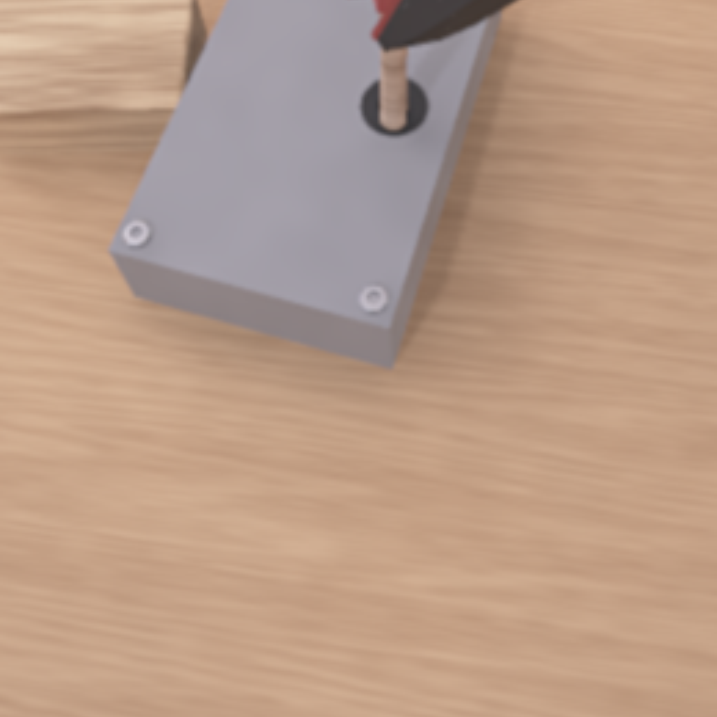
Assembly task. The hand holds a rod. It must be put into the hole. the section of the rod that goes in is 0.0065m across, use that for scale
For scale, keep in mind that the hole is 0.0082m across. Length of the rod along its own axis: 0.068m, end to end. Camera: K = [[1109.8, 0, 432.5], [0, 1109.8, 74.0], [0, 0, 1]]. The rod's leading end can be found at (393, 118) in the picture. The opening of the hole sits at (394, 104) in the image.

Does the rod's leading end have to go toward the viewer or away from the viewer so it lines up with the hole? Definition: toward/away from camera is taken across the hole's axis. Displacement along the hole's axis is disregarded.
away

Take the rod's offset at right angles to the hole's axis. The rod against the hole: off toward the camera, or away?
toward the camera

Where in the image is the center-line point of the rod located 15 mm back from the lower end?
(393, 87)

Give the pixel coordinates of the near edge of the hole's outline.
(395, 118)

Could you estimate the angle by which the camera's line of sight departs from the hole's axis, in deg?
31°

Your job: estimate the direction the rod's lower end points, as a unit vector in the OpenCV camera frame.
[-0.03, 0.55, 0.83]

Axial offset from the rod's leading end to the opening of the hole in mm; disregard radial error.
1 mm

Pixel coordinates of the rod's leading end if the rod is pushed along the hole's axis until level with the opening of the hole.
(393, 121)

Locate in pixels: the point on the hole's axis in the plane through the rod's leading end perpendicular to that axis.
(394, 102)

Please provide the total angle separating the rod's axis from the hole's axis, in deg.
2°
